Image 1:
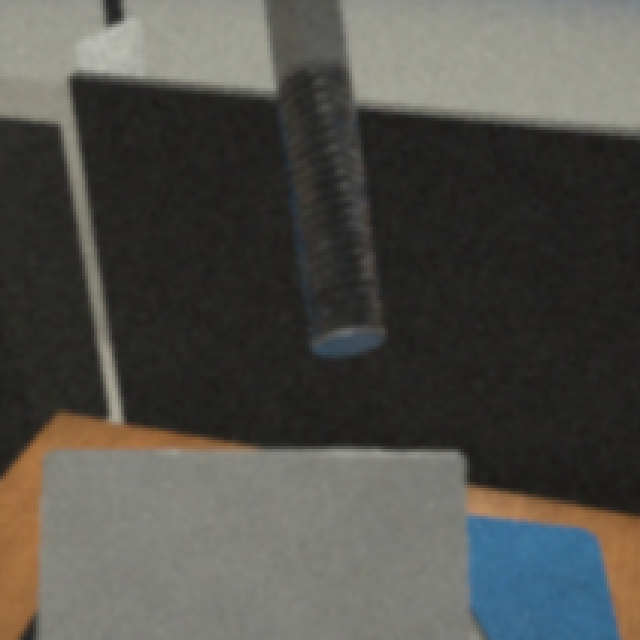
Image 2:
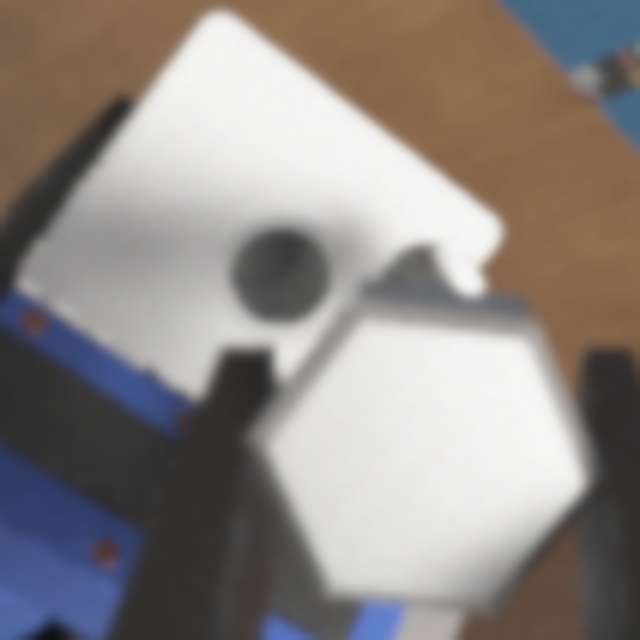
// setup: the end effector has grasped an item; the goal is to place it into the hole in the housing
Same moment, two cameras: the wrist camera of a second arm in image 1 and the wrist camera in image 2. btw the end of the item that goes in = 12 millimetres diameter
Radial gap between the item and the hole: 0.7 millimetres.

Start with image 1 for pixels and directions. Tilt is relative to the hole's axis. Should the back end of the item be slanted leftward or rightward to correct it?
It should be slanted rightward.
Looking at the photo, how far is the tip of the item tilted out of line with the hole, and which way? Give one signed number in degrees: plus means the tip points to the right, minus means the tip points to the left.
7°
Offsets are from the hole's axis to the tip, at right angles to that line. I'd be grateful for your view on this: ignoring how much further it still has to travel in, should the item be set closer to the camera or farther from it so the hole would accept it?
closer
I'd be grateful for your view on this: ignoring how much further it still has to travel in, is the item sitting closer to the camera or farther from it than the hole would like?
farther
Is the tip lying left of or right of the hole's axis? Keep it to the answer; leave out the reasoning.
right
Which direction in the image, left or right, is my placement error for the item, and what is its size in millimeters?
Right, 9.7 mm
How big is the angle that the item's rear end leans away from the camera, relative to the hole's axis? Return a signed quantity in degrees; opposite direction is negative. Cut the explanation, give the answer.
-7
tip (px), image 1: (349, 344)
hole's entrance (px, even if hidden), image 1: (283, 490)
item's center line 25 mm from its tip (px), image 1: (327, 184)
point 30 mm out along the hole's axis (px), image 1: (282, 280)
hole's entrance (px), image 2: (282, 279)
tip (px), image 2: (429, 288)
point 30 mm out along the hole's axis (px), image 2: (301, 314)
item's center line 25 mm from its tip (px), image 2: (428, 322)
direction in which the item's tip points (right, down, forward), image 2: [-0.05, -0.18, 0.98]
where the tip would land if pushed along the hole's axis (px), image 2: (396, 262)
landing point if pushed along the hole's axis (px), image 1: (351, 506)
